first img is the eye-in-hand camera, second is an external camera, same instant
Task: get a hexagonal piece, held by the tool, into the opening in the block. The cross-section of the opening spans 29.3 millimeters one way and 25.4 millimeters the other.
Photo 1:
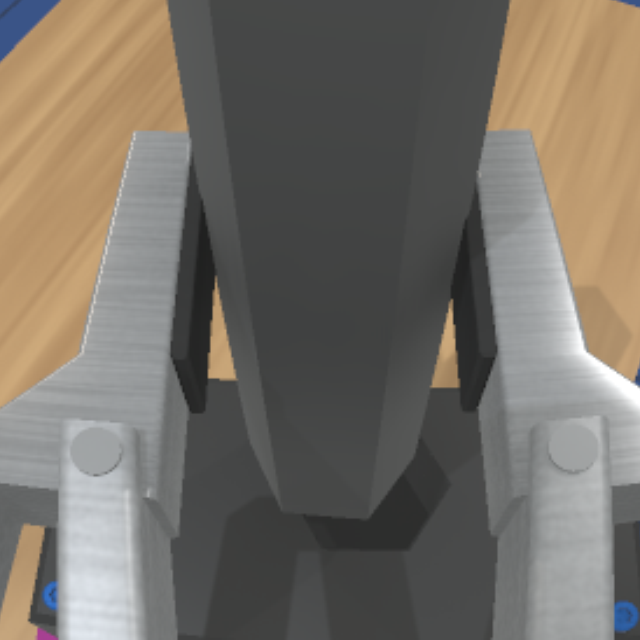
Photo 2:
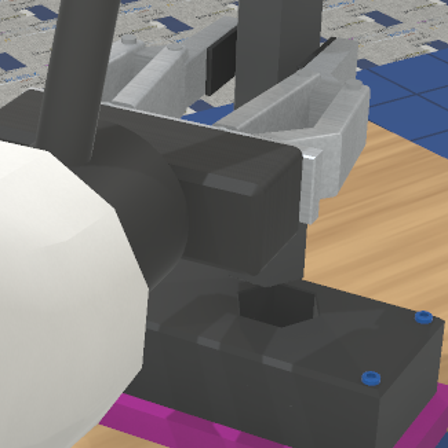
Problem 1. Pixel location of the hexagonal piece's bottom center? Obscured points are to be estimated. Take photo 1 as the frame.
[331, 451]
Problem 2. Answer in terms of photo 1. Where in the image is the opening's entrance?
[367, 483]
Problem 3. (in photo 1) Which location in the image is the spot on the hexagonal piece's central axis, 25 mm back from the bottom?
[332, 399]
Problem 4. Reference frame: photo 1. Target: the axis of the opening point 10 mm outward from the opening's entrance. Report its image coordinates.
[369, 467]
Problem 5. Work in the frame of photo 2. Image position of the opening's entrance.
[278, 303]
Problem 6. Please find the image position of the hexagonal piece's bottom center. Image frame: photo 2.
[265, 267]
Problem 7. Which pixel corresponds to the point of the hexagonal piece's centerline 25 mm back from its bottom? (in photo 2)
[268, 198]
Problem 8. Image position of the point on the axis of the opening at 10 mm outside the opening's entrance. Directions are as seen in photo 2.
[279, 277]
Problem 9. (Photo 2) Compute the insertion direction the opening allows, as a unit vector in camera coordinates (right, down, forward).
[-0.02, 0.85, 0.52]
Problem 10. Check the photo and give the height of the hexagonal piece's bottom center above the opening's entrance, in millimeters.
11 mm
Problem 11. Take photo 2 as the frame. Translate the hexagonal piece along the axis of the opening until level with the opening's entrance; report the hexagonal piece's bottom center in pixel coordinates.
[263, 295]
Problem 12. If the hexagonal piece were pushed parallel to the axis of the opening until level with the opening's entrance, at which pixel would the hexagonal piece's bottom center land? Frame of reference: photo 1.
[331, 469]
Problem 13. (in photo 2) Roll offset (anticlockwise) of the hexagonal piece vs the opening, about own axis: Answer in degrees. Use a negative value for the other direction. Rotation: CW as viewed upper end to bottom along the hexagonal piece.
-3
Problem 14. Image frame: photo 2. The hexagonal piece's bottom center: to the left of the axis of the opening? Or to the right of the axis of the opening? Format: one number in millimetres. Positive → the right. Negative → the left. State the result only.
-5
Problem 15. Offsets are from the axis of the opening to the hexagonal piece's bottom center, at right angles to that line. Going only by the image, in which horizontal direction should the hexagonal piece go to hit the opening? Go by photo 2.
Rightward
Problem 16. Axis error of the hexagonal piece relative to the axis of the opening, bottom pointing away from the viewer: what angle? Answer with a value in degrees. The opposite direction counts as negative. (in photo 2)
0
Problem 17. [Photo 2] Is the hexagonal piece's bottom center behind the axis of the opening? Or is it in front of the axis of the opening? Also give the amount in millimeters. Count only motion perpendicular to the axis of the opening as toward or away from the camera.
Behind, 5 mm
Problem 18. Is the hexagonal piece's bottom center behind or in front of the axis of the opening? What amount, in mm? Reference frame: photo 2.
Behind, 5 mm
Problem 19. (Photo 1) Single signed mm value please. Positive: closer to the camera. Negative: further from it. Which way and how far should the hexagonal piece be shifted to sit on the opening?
2
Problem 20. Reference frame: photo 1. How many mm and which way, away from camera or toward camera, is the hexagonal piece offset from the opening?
2 mm away from the camera.
